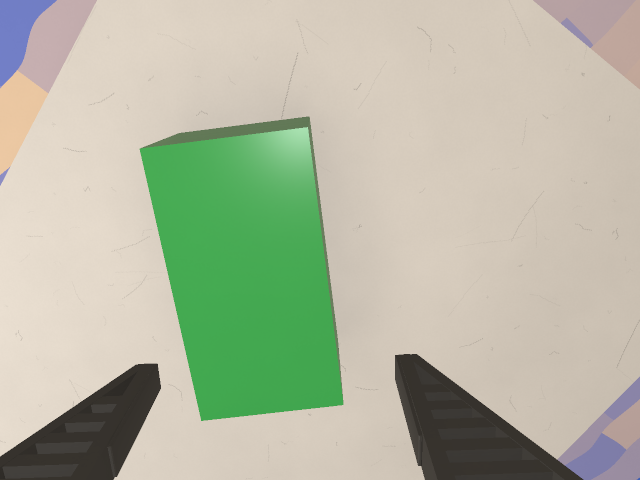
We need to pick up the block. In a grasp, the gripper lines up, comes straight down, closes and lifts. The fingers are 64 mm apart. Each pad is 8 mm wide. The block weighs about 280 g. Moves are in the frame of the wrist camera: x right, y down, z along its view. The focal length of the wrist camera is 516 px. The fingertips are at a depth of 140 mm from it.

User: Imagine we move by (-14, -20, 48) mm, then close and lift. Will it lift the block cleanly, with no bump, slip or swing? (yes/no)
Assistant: yes

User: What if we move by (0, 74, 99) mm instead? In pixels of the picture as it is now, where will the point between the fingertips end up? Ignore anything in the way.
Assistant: (294, 475)

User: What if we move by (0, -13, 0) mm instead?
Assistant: (277, 323)

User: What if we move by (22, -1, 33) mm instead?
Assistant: (351, 342)

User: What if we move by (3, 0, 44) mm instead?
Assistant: (294, 340)

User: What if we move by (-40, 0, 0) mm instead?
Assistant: (130, 371)

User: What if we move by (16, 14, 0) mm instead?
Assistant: (335, 421)

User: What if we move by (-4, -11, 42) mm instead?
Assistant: (276, 310)

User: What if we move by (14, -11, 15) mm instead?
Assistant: (326, 323)
